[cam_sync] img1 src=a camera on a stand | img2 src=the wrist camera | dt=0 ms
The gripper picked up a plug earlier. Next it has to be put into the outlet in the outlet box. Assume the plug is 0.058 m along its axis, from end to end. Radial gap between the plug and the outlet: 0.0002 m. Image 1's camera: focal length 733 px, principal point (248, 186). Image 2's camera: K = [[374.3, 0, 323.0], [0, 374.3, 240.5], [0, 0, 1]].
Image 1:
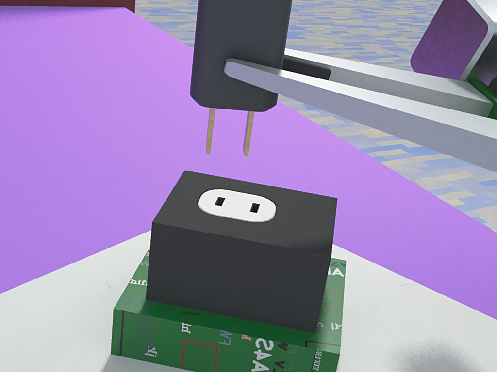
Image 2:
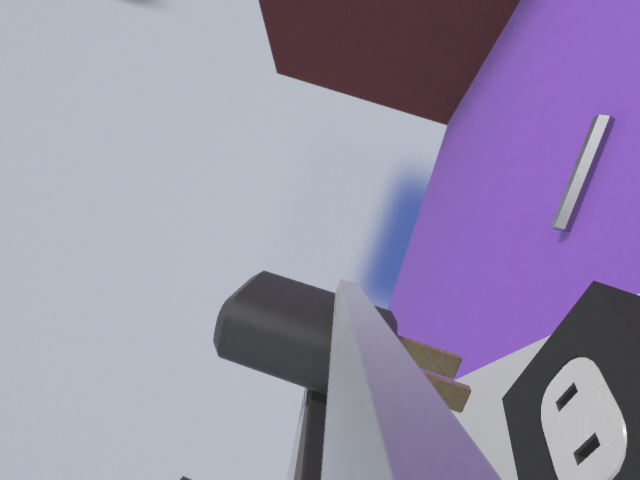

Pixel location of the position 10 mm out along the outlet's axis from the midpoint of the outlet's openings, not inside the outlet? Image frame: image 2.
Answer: (528, 404)

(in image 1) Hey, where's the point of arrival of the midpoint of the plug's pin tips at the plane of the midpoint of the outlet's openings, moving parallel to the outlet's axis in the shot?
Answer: (219, 209)

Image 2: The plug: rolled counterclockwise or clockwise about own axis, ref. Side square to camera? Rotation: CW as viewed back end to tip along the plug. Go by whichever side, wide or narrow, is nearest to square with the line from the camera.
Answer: Clockwise

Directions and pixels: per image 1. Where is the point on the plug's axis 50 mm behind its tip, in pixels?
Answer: (244, 4)

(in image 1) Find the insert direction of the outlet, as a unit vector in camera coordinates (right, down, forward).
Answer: [-0.13, 0.90, 0.41]

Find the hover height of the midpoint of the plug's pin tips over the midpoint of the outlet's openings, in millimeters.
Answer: 21.7 mm

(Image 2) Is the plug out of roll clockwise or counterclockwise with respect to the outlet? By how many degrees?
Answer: Counterclockwise, 14 degrees

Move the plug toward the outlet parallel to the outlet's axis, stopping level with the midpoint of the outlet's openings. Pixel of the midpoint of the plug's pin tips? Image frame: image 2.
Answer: (553, 416)

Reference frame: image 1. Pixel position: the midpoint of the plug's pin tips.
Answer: (226, 151)

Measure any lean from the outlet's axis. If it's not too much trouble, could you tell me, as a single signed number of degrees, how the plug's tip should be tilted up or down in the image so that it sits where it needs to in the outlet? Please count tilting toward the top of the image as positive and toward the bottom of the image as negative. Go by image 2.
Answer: -2°

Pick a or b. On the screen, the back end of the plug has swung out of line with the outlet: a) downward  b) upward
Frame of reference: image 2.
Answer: a

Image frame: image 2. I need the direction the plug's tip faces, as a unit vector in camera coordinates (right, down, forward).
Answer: [0.95, 0.29, -0.12]

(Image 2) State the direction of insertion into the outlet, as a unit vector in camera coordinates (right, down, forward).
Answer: [0.94, 0.33, -0.10]

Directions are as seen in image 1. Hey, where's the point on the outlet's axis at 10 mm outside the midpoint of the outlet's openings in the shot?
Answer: (240, 179)

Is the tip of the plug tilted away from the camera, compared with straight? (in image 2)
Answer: No

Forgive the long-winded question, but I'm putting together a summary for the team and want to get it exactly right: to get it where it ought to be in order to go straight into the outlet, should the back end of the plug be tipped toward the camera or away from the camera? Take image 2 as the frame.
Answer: Toward

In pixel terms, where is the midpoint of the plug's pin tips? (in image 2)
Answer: (462, 382)

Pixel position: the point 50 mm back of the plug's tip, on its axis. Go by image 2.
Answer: (266, 317)

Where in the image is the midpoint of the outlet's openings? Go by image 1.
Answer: (237, 204)

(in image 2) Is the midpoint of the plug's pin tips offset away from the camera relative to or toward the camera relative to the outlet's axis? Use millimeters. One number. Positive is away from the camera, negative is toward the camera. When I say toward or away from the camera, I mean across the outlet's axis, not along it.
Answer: 8.0

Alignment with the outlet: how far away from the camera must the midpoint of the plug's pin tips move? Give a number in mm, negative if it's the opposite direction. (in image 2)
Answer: -8.0

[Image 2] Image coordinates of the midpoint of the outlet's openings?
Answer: (575, 421)
